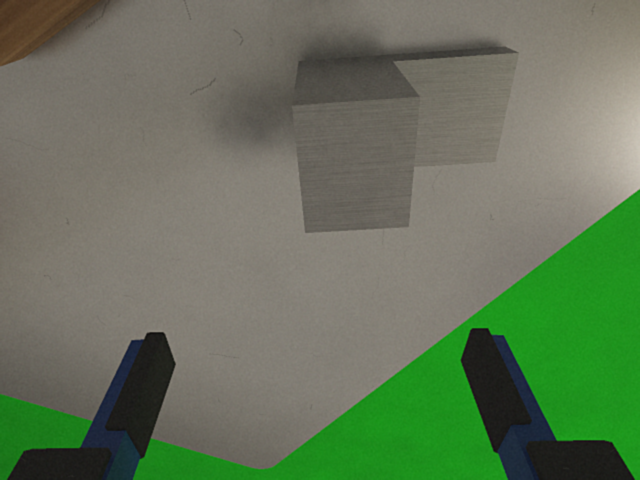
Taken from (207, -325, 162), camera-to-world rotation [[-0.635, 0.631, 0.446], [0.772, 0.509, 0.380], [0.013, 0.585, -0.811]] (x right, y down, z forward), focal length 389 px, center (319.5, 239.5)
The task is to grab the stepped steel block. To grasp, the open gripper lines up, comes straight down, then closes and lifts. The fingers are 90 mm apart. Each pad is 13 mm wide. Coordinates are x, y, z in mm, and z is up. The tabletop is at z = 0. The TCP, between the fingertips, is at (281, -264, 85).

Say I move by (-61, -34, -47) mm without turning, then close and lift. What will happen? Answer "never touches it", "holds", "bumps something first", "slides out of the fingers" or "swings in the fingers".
holds

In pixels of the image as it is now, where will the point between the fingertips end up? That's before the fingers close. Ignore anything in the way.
(357, 70)

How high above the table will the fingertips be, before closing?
38 mm
